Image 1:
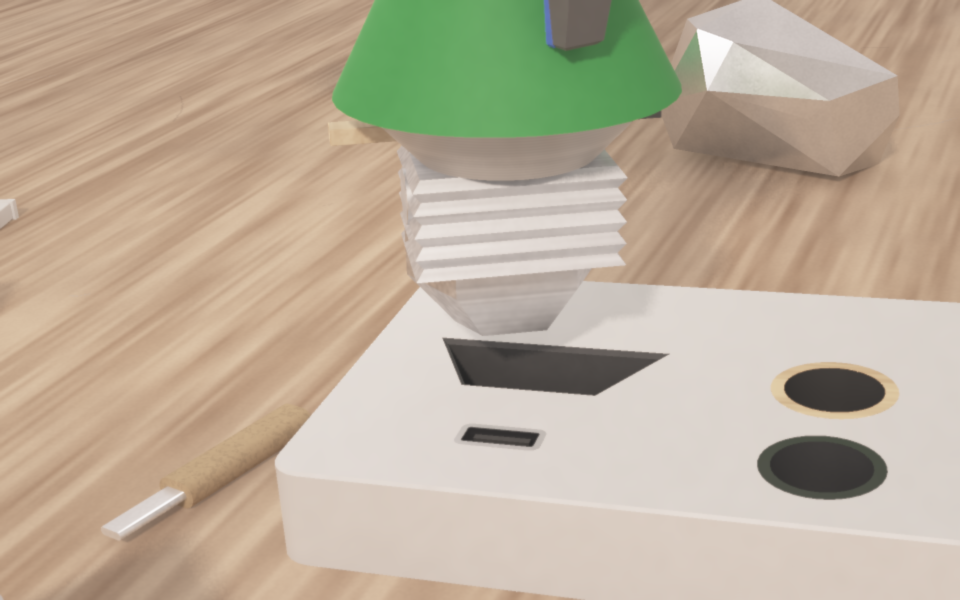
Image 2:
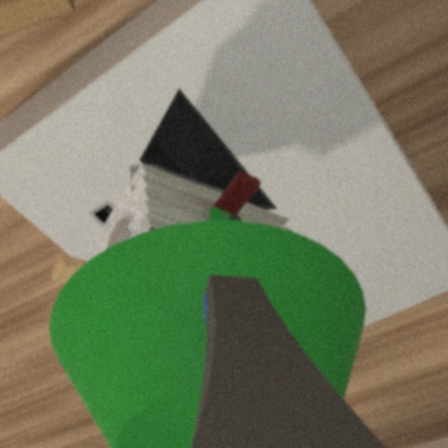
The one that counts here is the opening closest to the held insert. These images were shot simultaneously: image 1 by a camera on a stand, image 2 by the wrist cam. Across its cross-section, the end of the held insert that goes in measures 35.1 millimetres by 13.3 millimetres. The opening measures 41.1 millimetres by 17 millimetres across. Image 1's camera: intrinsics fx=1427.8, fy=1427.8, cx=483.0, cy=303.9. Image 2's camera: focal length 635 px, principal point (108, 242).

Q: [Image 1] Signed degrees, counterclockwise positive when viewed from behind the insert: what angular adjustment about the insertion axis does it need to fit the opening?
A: -26.0

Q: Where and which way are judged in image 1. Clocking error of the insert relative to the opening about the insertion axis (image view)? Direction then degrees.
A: CCW 26.0 deg

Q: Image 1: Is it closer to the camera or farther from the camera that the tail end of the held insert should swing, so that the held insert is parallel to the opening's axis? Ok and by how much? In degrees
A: 0.1° farther

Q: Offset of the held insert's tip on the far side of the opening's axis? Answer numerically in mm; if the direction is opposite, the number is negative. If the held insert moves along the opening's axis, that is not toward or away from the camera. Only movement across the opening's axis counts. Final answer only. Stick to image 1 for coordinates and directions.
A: -1.2

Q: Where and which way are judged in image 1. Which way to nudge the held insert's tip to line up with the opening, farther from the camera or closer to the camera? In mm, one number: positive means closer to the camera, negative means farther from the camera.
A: -1.2

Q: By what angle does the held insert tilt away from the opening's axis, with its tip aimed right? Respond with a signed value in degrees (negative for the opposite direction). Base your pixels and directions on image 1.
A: -2.0

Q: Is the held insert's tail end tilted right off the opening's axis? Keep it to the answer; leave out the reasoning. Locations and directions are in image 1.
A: yes

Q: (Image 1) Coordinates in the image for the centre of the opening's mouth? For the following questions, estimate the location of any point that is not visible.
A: (540, 367)

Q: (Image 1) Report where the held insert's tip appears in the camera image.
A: (511, 325)

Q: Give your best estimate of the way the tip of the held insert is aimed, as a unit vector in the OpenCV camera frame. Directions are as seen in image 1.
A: [0.03, 0.92, 0.40]

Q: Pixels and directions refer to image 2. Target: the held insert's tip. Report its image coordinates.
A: (183, 189)

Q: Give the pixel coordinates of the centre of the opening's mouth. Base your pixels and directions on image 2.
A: (199, 172)

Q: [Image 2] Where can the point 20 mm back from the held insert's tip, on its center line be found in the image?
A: (192, 248)

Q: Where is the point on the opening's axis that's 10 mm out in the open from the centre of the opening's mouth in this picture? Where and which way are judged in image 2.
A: (203, 197)

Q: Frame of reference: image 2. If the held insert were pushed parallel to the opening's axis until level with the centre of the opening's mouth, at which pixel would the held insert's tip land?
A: (180, 166)

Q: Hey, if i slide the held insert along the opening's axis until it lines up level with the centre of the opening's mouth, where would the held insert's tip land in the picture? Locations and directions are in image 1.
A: (514, 371)

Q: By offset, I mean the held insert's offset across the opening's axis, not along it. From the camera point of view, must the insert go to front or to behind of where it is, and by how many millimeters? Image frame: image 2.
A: To behind, 2.6 mm

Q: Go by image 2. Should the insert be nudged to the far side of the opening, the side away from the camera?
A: Yes

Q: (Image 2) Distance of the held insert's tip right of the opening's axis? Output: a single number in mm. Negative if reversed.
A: -4.3

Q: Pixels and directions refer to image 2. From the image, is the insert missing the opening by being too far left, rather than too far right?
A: Yes
